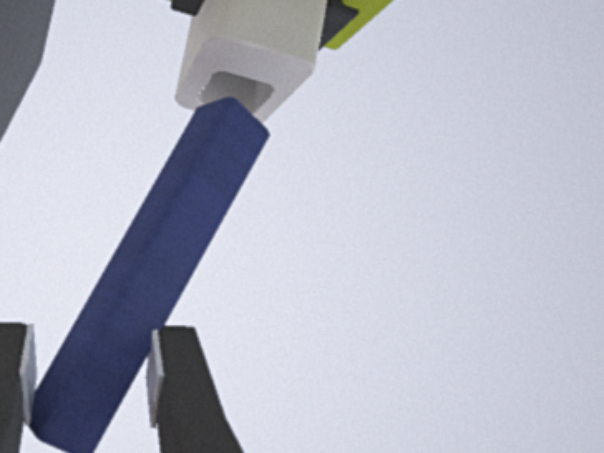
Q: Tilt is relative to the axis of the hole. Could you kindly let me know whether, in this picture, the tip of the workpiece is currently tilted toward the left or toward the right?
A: The tip is tilted toward the right.
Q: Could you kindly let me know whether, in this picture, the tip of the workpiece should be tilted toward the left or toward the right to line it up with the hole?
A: The tip should be tilted toward the left.
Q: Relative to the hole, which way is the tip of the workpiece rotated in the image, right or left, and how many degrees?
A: Right, 17 degrees
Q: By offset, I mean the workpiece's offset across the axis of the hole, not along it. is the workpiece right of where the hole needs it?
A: yes
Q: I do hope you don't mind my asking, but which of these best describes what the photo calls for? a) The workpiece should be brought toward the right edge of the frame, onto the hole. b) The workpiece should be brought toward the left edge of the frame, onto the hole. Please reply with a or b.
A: b
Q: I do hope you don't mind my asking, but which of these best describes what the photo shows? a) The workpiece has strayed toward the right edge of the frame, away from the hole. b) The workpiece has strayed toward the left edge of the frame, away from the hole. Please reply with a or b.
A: a
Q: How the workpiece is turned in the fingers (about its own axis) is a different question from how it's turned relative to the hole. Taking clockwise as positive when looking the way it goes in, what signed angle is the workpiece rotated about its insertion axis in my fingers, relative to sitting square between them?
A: 27°
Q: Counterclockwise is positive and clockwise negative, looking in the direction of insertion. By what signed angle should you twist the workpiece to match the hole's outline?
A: +21°
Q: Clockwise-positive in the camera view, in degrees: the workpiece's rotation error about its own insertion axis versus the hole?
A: 21°
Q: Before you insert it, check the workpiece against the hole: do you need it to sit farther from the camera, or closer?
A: Farther
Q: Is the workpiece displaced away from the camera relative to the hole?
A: No
